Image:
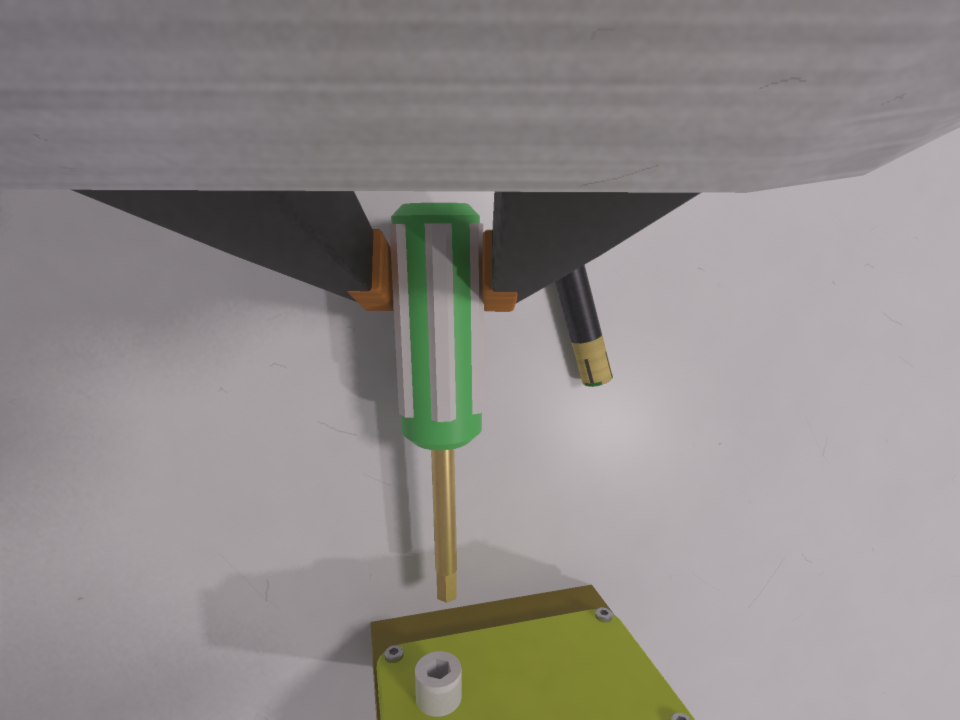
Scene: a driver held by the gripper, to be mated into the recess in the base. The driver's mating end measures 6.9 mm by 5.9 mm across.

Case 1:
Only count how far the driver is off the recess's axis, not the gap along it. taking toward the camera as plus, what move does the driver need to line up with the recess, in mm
+21.3 mm

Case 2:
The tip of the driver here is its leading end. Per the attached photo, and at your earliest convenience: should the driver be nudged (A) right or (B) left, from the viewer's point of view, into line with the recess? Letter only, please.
B

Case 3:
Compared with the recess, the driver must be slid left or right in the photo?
Left

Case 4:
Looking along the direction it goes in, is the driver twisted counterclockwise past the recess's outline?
No.

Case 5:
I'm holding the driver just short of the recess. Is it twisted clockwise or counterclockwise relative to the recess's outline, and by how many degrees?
Clockwise, 14 degrees.

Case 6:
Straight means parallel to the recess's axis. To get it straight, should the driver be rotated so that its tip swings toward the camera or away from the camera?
Toward the camera

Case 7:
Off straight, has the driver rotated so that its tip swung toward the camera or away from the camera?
Away from the camera

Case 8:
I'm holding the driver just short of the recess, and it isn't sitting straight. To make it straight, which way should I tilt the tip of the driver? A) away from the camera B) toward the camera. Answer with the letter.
B
